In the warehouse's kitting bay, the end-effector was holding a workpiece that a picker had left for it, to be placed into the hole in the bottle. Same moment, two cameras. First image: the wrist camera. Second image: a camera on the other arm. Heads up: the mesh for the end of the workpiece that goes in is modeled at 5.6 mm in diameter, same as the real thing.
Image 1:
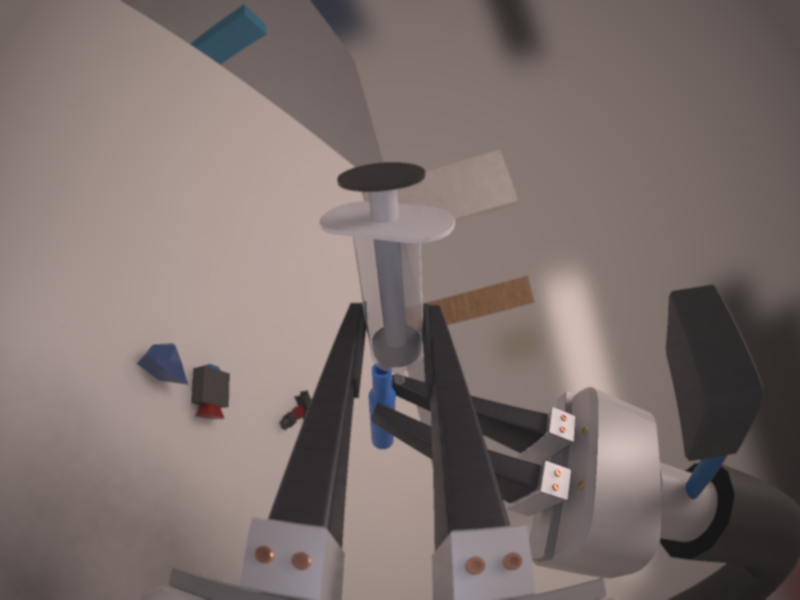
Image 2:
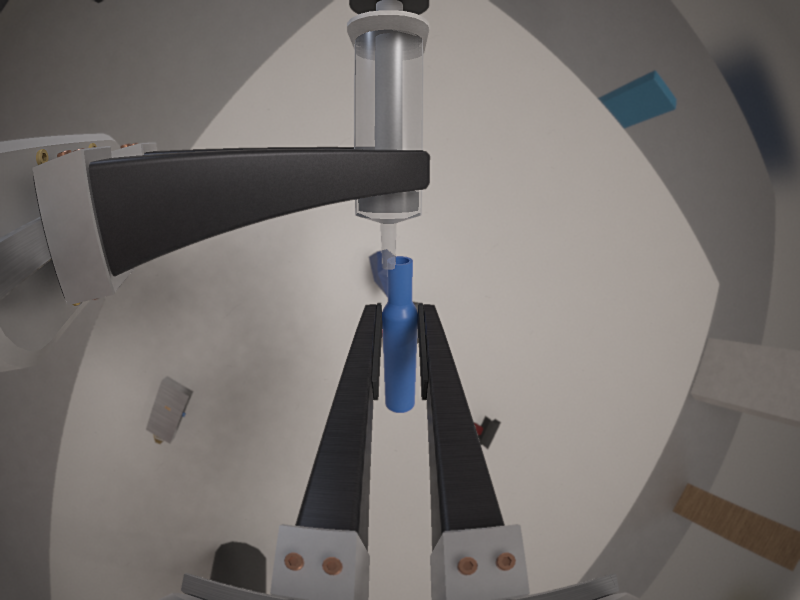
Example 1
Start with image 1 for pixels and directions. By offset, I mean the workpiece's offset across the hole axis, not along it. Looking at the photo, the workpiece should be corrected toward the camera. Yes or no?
No

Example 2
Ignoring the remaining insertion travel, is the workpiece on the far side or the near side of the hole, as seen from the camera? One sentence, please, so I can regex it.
It is on the near side.

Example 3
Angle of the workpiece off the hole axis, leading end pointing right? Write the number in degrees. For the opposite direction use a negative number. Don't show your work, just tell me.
5

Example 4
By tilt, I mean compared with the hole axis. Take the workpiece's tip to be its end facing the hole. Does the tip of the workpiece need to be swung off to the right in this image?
No.

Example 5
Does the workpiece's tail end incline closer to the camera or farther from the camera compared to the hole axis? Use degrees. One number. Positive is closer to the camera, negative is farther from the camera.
-2

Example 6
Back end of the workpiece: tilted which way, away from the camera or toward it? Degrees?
Away from the camera, 2°
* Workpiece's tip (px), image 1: [399, 380]
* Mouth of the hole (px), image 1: [381, 369]
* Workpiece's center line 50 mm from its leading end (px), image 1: [391, 293]
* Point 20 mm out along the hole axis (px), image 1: [381, 341]
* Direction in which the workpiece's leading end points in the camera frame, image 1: [0.06, 0.80, 0.60]
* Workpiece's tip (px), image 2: [388, 267]
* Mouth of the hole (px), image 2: [399, 260]
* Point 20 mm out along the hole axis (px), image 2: [399, 209]
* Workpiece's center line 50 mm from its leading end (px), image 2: [388, 122]
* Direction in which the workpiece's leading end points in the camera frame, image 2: [0.00, 0.93, 0.37]
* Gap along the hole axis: 1.4 mm
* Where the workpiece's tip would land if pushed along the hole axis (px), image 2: [388, 271]
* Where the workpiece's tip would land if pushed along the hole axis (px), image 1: [399, 382]
